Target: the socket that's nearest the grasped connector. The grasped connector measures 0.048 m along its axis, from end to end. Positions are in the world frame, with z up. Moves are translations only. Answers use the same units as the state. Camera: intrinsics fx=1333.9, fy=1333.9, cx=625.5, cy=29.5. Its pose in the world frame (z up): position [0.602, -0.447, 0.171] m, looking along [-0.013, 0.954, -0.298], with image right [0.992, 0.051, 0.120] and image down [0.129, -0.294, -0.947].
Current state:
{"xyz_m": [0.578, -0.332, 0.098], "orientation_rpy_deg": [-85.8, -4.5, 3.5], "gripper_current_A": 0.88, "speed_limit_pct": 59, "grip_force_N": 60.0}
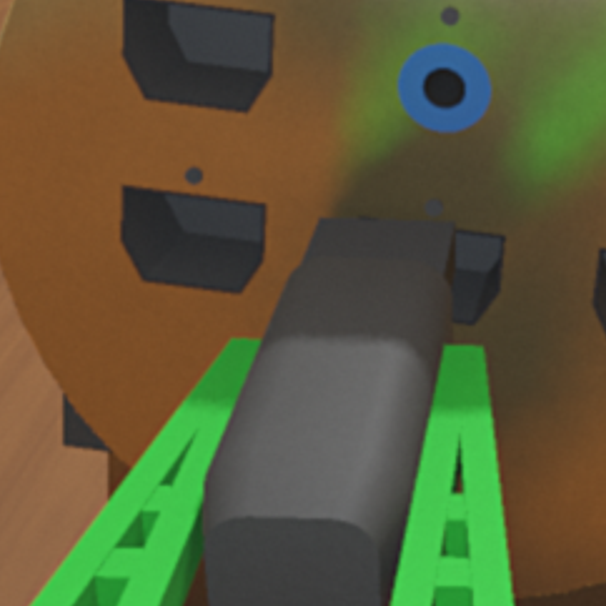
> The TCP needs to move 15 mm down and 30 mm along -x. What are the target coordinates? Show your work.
Now at [0.578, -0.332, 0.098]
Move by [-0.030, 0.000, -0.015]
x: 0.578 - 0.030 = 0.548
y: -0.332 + 0.000 = -0.332
z: 0.098 - 0.015 = 0.083
Answer: [0.548, -0.332, 0.083]

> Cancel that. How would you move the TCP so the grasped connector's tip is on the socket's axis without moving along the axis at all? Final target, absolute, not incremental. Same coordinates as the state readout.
[0.582, -0.332, 0.096]
